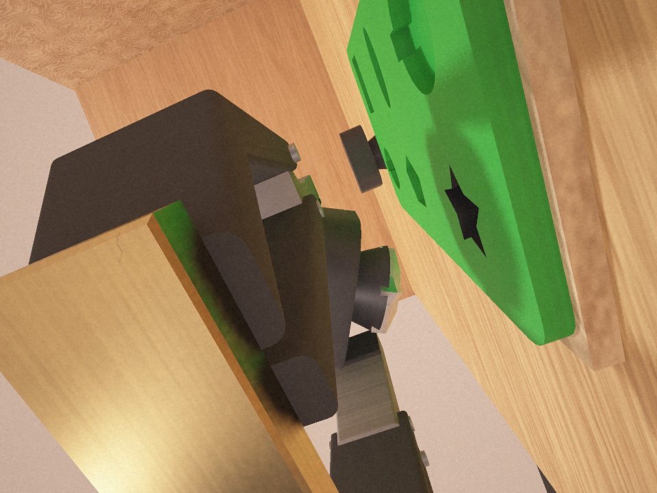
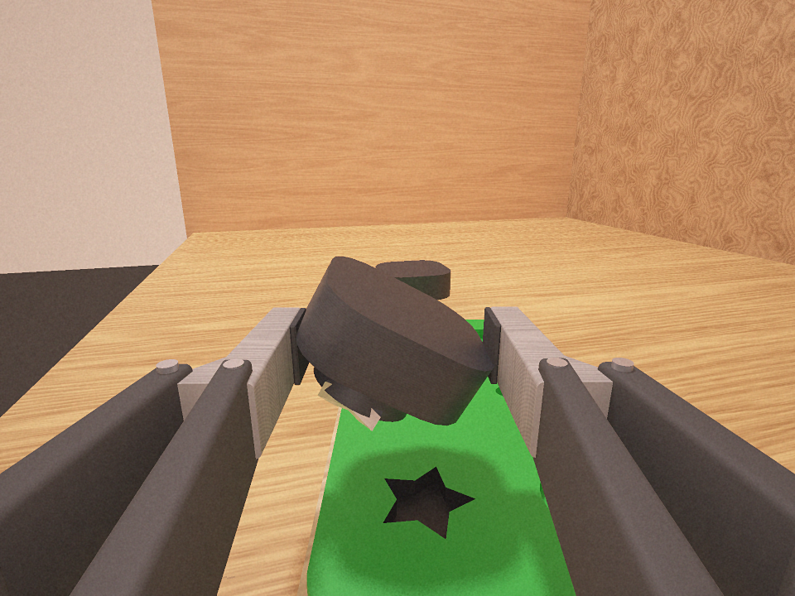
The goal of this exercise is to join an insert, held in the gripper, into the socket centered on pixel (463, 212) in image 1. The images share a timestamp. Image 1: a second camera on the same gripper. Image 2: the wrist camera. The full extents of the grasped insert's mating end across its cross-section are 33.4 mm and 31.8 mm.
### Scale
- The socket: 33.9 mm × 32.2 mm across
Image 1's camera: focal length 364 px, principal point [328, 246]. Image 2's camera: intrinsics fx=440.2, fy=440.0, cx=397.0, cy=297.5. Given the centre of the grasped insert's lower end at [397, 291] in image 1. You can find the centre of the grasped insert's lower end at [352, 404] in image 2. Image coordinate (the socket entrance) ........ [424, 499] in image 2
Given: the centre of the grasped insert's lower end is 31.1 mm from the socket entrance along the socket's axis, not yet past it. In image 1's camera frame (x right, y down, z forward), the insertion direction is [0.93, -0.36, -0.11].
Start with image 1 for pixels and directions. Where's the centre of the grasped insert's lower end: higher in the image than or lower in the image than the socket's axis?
lower
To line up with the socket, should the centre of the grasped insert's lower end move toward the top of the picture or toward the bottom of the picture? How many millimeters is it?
up, 18.8 mm
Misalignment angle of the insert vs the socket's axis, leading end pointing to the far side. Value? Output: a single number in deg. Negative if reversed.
12
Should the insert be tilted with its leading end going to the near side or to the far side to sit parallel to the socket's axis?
near side
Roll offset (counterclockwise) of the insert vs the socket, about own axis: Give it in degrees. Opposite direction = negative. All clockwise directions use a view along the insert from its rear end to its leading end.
4
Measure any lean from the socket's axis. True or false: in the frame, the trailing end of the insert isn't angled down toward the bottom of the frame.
True
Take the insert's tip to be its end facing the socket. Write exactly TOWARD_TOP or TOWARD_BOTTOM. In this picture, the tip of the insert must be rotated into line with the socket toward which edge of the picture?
TOWARD_TOP
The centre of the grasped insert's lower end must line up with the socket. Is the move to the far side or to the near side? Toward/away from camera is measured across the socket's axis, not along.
near side
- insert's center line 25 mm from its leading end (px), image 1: [336, 284]
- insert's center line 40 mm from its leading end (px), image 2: [408, 310]
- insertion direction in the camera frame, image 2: [0.00, 0.95, 0.31]
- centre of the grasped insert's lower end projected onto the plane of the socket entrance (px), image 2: [355, 477]
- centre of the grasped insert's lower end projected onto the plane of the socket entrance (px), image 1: [471, 263]
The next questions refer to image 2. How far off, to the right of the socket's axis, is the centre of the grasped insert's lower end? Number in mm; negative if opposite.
-24.9
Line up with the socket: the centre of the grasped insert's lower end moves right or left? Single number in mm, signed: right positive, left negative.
24.9
